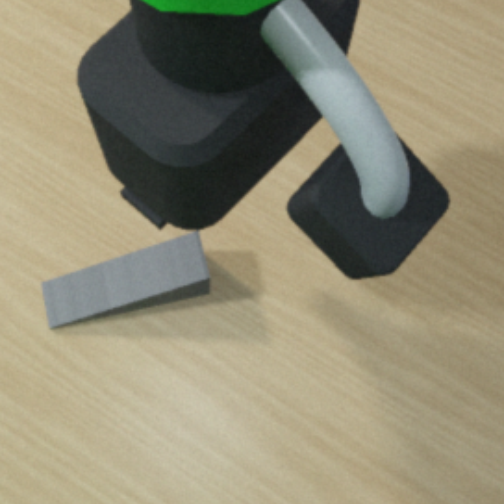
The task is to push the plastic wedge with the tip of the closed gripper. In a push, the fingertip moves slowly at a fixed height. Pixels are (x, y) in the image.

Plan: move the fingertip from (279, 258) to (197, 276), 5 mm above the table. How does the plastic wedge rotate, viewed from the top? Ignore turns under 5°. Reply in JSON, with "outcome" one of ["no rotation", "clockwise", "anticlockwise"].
{"outcome": "no rotation"}
